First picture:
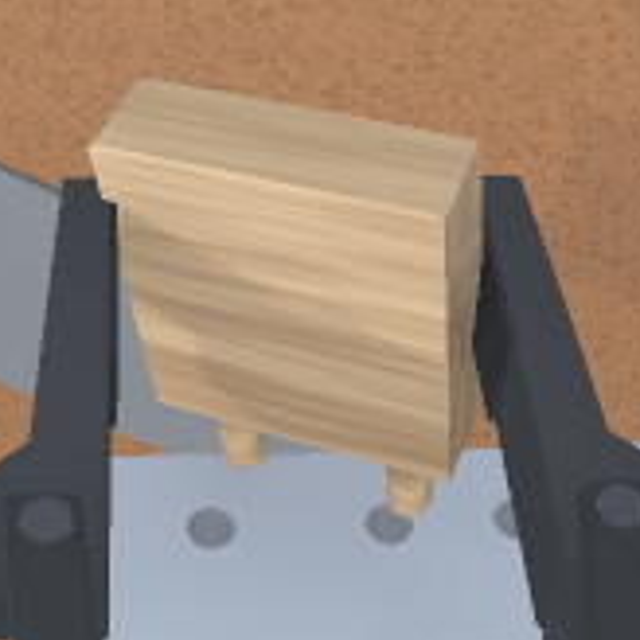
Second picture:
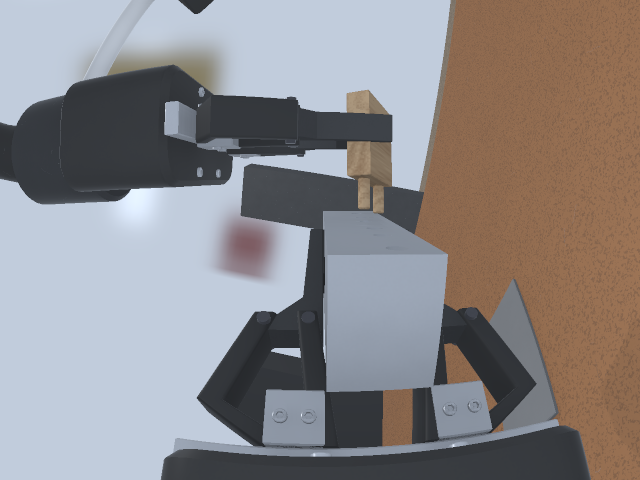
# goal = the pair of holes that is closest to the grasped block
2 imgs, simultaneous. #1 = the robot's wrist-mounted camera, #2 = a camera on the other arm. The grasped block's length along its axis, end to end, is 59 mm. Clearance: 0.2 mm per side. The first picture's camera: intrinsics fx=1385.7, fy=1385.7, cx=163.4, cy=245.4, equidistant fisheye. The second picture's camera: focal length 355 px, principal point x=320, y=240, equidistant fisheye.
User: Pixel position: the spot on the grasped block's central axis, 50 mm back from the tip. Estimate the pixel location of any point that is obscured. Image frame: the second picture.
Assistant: x=370, y=120
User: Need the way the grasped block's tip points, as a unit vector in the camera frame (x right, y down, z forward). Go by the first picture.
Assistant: [0.17, 0.69, 0.70]
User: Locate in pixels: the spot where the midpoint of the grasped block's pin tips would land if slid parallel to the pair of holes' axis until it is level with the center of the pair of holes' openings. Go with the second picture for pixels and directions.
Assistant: x=371, y=216
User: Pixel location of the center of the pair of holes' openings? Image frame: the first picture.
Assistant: x=301, y=526
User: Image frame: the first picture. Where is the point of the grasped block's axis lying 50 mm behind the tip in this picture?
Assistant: x=289, y=207
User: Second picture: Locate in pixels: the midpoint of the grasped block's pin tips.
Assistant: x=371, y=211
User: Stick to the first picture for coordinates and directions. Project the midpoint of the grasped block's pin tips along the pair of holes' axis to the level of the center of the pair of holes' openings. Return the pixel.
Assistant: x=325, y=487
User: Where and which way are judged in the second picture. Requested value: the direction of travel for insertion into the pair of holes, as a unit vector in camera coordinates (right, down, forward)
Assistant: [0.00, 0.99, 0.16]
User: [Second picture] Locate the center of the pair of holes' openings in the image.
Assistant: x=359, y=215
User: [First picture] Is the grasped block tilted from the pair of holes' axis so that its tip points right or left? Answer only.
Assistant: Right
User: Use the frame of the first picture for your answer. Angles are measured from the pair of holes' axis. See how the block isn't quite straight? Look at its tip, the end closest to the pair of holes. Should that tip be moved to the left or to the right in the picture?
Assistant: Left
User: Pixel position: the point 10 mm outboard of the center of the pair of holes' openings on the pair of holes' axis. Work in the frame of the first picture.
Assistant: x=308, y=483
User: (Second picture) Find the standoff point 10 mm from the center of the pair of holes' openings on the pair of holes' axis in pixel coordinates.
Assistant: x=359, y=196
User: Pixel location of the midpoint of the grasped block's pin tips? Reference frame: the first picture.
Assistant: x=327, y=477
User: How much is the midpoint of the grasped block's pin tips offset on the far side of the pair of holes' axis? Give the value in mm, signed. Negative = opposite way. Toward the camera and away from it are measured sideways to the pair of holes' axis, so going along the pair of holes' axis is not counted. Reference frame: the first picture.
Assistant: 7
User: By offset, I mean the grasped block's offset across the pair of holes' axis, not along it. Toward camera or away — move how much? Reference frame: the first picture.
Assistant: 7 mm toward the camera.
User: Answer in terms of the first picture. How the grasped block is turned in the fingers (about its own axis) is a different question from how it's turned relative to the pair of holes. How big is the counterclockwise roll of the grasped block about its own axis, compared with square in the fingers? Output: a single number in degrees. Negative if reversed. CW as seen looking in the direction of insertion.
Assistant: -27
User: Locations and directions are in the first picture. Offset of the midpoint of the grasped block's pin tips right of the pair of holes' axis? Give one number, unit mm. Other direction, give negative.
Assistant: 2
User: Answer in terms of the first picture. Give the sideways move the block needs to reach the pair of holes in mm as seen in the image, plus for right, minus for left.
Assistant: -2 mm
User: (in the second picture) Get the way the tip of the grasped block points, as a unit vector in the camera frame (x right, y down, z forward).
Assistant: [-0.01, 1.00, -0.01]
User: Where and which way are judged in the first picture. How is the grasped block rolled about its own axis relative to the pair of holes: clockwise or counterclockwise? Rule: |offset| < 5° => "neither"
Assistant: Clockwise
